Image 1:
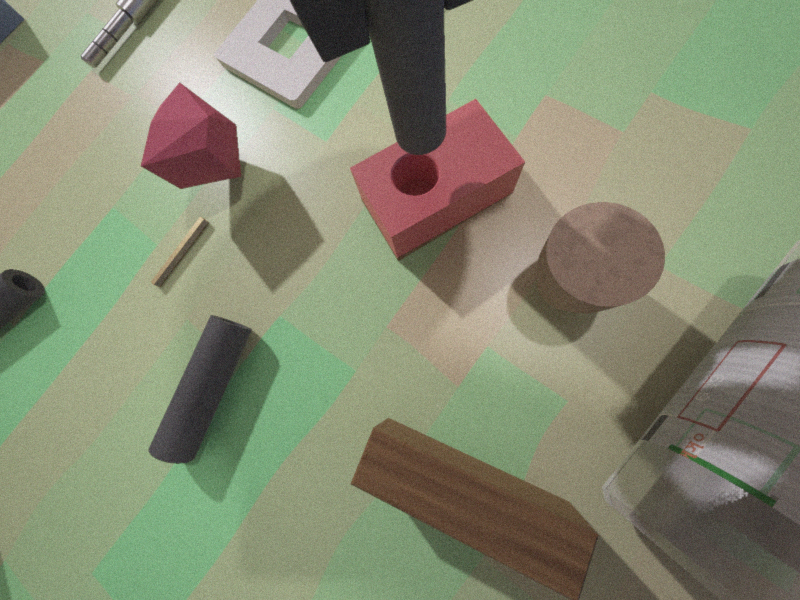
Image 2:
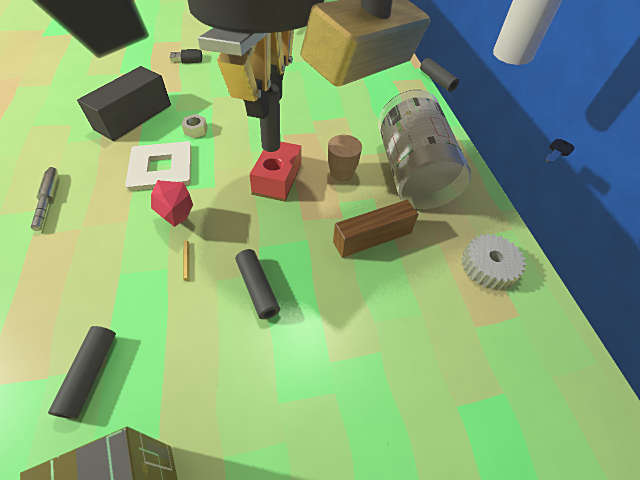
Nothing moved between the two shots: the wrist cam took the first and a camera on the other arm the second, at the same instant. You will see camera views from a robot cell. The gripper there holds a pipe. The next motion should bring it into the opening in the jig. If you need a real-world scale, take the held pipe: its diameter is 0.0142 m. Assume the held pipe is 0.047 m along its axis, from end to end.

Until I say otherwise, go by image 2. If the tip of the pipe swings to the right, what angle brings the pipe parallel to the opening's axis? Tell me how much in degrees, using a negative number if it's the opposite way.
1
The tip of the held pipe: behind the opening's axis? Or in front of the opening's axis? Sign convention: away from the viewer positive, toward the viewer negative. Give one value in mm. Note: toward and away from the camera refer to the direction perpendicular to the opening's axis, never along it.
4.3
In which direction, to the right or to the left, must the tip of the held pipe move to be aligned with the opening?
right
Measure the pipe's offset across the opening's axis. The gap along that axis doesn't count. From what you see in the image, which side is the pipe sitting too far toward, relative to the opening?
The left
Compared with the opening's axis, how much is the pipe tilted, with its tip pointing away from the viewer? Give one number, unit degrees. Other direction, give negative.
5
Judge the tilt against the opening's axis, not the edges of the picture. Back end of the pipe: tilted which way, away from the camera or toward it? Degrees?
Toward the camera, 5°
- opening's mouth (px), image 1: (415,173)
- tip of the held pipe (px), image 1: (420,131)
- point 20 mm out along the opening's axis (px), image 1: (411,128)
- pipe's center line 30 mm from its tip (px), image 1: (407,32)
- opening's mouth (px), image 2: (273,164)
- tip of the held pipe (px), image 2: (271,145)
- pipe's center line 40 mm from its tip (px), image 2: (268,98)
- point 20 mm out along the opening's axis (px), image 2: (271,142)
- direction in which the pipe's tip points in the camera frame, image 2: [-0.07, 0.56, 0.82]
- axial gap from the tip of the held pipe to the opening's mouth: 13.9 mm
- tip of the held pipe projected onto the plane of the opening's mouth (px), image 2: (271,160)
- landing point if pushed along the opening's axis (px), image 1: (422,162)
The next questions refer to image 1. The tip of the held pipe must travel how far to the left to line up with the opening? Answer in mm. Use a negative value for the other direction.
2.4
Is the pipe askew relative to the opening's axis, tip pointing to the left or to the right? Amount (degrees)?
right, 3 deg
